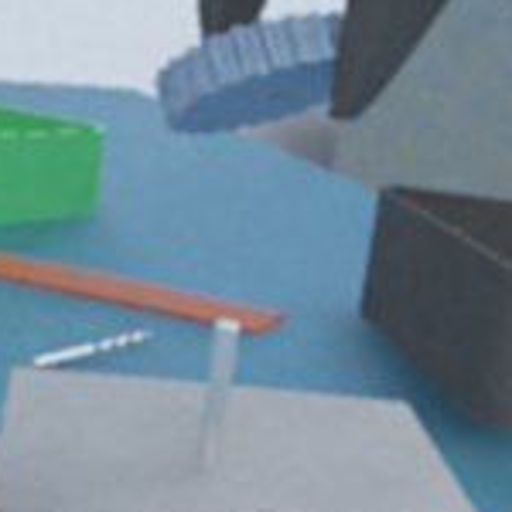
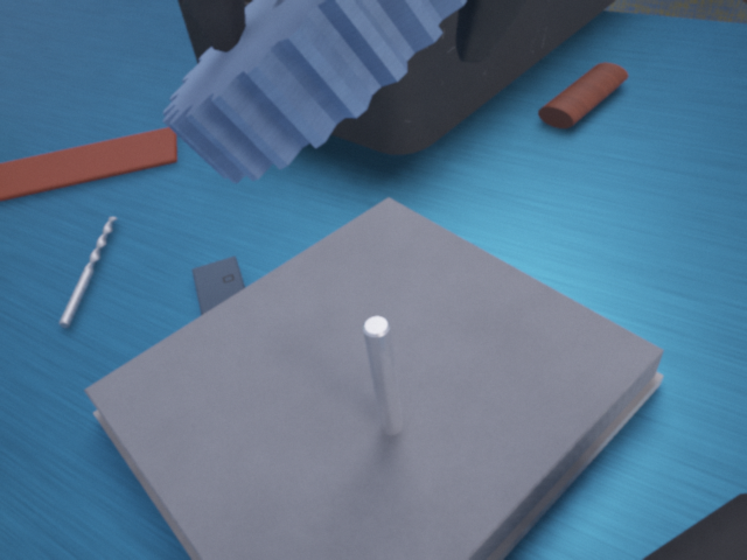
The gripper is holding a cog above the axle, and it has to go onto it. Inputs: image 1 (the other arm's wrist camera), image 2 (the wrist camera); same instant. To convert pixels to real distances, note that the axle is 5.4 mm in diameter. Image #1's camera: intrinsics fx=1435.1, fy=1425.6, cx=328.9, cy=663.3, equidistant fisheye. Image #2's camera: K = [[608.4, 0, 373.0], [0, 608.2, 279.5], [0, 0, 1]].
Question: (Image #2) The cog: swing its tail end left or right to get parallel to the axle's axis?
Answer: right
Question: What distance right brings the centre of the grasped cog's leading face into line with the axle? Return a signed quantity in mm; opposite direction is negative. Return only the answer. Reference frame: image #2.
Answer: -0.7
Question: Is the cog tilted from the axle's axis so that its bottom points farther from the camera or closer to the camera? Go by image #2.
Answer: closer
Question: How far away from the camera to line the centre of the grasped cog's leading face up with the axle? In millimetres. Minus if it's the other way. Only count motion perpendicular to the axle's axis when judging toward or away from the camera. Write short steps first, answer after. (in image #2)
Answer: Image #2: bottom at (340, 58), axle at (376, 325)
Image #1: bottom at (271, 97), axle at (227, 323)
Let g be the gap along the axis, d the offset away from image #2's camera, and s the offset to the right in image #2
s ≈ 0.7 mm
In image #2 it looks 37.7 mm out along the axis: 0.68 g + 0.74 d = 37.7
In image #1 it looks 50.9 mm out along the axis: 0.97 g + 0.22 d - 0.12 s = 50.9
Solving: g = 51.8 mm, d = 3.3 mm
Final answer: -3.3
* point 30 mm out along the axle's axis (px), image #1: (246, 194)
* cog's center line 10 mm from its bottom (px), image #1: (258, 56)
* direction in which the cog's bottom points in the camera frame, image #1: [0.28, 0.95, 0.14]
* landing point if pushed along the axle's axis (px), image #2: (377, 312)
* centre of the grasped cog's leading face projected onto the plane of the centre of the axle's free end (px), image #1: (238, 321)
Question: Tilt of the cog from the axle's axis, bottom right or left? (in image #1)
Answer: right
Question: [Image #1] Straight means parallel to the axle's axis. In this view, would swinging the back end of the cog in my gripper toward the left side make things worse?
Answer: Yes
